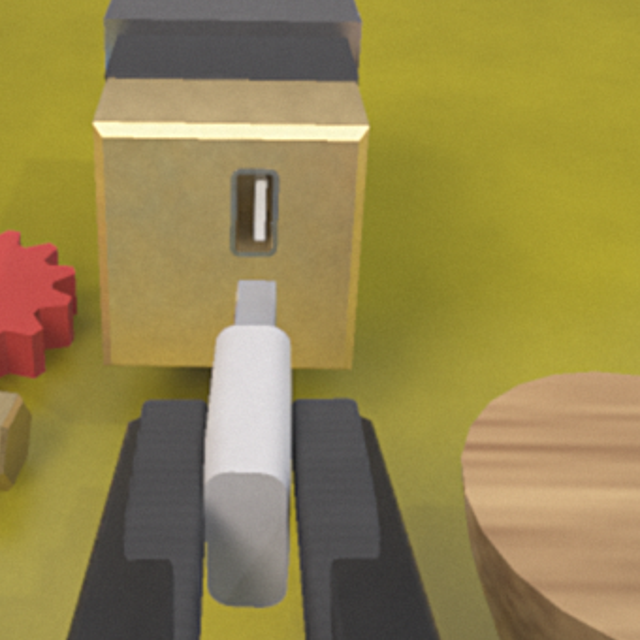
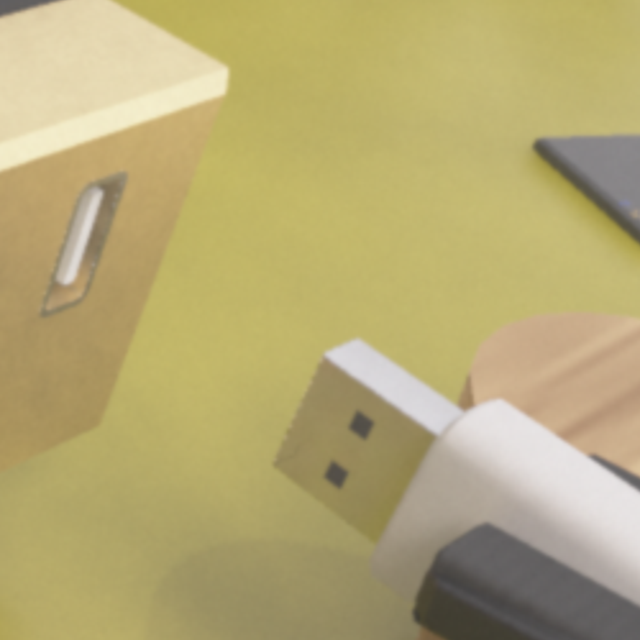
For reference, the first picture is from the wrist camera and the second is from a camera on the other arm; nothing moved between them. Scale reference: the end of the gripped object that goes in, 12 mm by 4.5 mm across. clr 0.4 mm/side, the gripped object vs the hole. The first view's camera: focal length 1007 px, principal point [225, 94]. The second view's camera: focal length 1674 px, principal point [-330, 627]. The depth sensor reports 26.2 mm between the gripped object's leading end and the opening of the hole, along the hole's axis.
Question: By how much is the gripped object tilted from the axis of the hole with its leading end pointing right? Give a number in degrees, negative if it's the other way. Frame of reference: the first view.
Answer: 3

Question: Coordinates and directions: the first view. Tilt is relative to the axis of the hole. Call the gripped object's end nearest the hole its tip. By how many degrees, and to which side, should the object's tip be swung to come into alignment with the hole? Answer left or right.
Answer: 3 degrees, left

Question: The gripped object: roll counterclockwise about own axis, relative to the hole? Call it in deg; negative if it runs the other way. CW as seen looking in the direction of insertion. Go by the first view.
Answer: 2

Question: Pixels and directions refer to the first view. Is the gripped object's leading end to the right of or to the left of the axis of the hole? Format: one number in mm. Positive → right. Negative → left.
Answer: 0.0

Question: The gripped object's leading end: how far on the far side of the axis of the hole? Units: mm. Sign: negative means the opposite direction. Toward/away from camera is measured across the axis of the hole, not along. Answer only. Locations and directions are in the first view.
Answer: 0.0

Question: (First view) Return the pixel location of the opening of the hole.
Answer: [254, 213]

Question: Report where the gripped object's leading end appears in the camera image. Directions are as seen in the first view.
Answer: [257, 322]

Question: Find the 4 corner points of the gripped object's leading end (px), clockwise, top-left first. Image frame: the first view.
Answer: [237, 279], [276, 279], [276, 364], [239, 363]

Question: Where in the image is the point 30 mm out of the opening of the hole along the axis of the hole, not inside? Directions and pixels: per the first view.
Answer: [257, 342]

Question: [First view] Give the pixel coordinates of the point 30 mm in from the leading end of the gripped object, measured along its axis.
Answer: [247, 518]

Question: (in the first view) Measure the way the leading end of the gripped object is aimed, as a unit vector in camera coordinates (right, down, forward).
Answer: [0.06, -0.39, 0.92]

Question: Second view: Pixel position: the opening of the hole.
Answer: [82, 246]

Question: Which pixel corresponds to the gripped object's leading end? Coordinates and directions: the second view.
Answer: [312, 402]

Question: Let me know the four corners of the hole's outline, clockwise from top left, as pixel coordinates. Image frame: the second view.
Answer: [83, 191], [123, 177], [81, 296], [44, 312]

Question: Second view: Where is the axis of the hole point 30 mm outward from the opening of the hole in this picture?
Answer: [349, 428]

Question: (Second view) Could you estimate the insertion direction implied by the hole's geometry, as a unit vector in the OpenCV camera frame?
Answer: [-0.61, -0.61, 0.51]

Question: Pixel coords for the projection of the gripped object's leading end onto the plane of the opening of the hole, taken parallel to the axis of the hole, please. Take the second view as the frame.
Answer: [82, 245]

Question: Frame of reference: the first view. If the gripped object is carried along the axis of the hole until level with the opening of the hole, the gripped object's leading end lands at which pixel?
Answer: [254, 213]
